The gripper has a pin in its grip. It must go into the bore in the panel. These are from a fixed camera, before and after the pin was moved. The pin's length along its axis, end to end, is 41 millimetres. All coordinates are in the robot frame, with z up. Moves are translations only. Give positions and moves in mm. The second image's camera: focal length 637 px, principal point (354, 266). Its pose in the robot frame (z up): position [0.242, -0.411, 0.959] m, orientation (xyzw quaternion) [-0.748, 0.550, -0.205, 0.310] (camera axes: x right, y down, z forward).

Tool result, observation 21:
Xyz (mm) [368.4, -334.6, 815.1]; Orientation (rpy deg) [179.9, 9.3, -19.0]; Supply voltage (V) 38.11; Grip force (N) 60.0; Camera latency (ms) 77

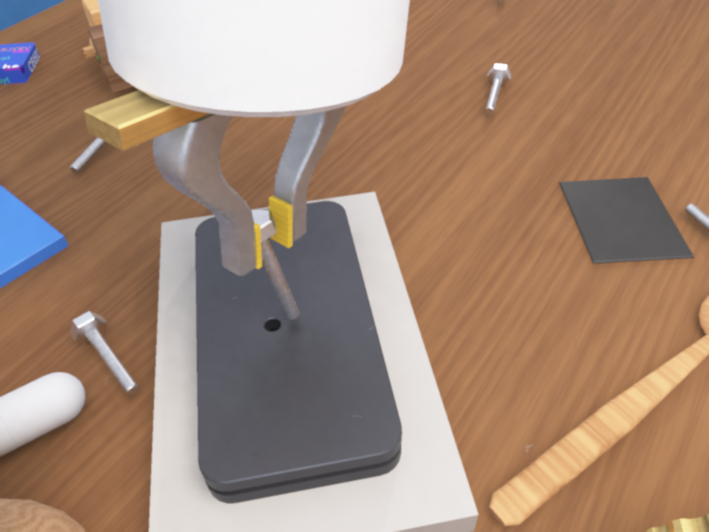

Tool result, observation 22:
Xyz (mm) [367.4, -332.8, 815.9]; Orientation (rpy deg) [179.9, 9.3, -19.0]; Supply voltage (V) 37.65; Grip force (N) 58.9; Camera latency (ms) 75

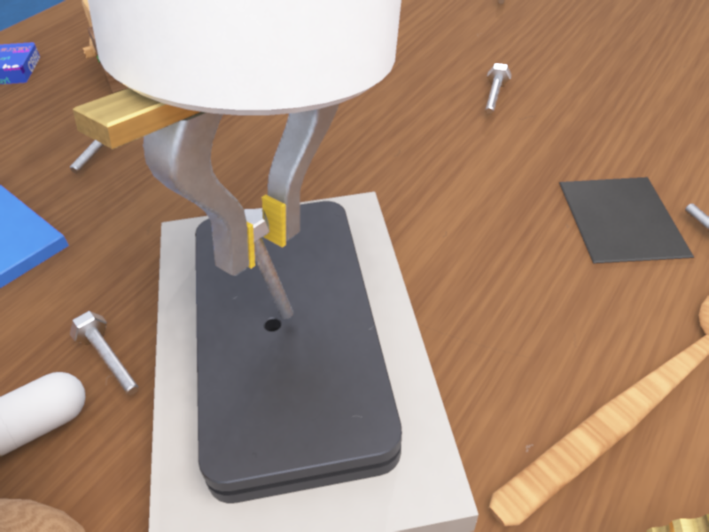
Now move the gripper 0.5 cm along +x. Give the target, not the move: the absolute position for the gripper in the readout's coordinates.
[372.4, -332.8, 815.9]
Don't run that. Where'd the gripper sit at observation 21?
[368.4, -334.6, 815.1]
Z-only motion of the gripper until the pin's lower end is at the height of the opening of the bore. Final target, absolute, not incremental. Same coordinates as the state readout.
[367.4, -332.8, 811.9]
